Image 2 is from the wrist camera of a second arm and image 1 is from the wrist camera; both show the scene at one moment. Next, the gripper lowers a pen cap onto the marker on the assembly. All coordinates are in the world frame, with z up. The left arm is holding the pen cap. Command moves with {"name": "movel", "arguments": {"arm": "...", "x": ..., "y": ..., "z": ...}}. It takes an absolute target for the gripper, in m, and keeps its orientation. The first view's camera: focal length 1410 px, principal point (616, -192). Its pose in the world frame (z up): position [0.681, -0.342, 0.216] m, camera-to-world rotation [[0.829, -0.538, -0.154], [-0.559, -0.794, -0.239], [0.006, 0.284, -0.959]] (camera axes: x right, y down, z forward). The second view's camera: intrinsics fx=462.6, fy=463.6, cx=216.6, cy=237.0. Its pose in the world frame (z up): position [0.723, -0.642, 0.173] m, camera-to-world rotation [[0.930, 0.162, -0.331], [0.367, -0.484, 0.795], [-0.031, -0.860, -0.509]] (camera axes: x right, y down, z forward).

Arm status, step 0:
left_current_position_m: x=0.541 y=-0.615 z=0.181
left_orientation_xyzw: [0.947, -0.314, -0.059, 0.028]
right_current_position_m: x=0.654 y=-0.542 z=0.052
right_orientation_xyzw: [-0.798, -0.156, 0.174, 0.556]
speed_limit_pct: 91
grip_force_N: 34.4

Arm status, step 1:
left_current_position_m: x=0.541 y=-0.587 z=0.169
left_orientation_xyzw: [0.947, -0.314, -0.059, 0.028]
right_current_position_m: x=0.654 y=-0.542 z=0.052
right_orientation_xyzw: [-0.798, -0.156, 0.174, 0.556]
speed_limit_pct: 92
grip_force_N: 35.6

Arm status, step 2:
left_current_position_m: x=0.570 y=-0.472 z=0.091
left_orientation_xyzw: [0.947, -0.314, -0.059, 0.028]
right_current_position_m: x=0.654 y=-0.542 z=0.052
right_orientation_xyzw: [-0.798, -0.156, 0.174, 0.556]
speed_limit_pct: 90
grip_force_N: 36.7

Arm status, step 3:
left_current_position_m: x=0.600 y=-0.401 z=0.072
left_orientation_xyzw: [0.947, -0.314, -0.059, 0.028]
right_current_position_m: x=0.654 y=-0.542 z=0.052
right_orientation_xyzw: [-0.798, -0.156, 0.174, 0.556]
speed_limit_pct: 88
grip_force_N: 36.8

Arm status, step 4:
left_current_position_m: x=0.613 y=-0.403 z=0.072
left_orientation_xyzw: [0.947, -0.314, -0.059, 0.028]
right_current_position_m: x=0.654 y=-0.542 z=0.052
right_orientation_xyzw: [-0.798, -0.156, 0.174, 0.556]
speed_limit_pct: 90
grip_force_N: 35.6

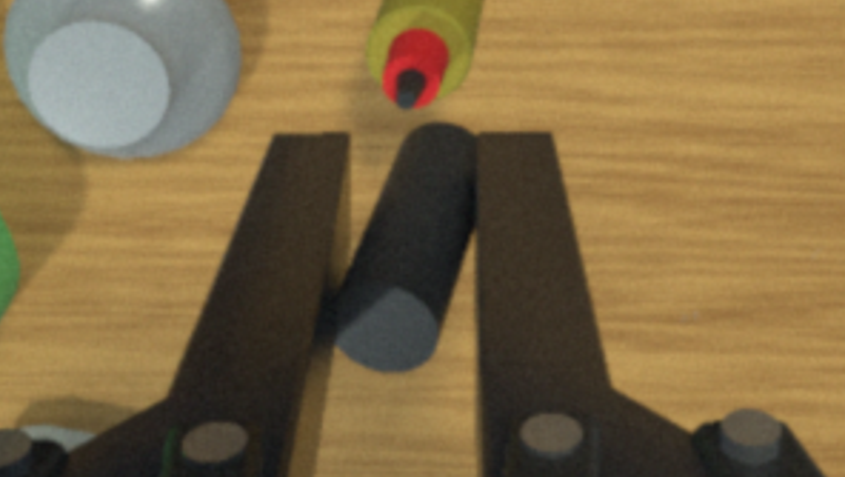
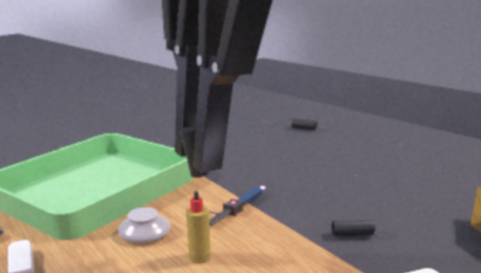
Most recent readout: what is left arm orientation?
[0.947, -0.314, -0.059, 0.028]
